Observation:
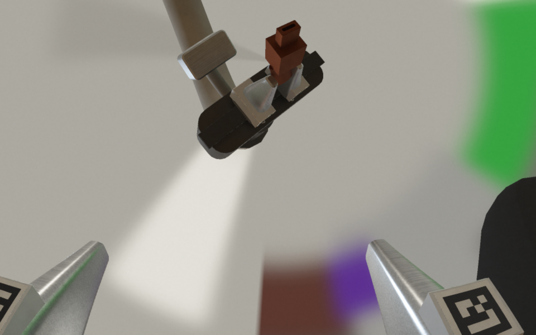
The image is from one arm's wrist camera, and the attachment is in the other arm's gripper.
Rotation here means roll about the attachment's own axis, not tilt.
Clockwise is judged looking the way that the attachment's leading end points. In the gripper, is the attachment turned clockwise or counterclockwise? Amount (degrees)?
counterclockwise, 9°
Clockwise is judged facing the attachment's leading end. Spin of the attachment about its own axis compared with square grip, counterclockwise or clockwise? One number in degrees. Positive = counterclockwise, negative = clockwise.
-9
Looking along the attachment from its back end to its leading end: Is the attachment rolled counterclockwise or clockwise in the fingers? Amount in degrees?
counterclockwise, 9°
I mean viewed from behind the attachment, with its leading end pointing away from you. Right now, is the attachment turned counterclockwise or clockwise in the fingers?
counterclockwise
